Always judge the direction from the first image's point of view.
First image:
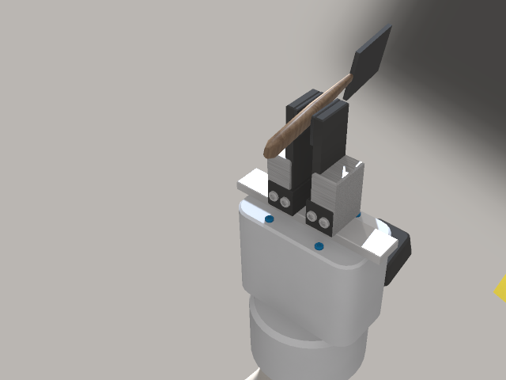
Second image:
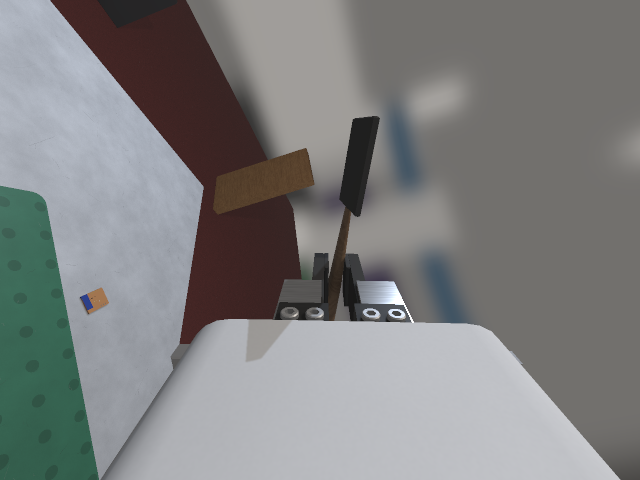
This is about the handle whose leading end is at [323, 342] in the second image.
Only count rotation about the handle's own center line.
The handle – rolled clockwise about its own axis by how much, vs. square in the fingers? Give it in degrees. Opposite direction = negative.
10
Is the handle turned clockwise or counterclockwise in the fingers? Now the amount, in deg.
10° clockwise
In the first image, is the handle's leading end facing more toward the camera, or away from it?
Toward
